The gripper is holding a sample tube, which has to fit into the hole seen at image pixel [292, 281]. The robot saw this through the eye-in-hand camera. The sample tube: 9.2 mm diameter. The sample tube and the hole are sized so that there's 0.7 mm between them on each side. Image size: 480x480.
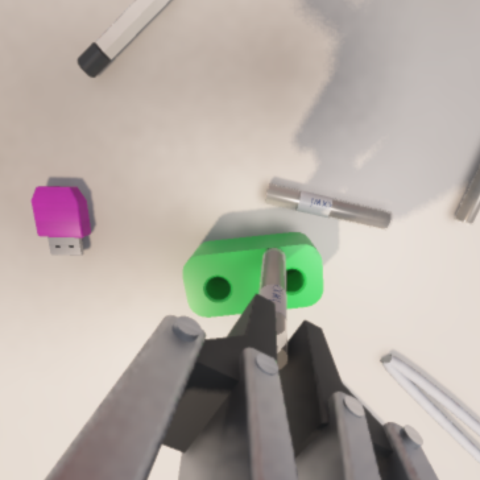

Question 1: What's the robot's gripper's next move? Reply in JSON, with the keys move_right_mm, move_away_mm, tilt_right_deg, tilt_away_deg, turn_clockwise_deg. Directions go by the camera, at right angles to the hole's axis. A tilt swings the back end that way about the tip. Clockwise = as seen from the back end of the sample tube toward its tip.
{"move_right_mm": 4.8, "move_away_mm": 12.4, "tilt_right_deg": 6, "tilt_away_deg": -10, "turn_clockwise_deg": 0}
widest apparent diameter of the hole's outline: 25 px
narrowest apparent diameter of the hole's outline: 24 px
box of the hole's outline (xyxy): [279, 269, 304, 293]
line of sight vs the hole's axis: 19 deg
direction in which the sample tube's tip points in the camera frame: [0.03, -0.52, 0.86]
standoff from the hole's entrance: 2.0 mm
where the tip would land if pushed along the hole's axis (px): (274, 256)
